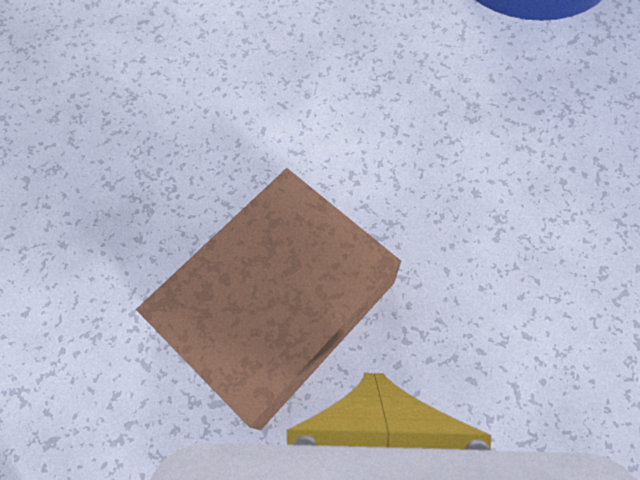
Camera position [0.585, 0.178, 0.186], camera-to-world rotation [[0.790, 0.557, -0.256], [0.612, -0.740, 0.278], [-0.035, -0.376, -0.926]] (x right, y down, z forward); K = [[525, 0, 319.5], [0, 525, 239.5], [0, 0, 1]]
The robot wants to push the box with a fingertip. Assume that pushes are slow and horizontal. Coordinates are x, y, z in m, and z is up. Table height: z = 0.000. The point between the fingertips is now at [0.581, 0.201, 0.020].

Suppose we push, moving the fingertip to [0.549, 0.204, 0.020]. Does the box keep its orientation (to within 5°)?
Yes
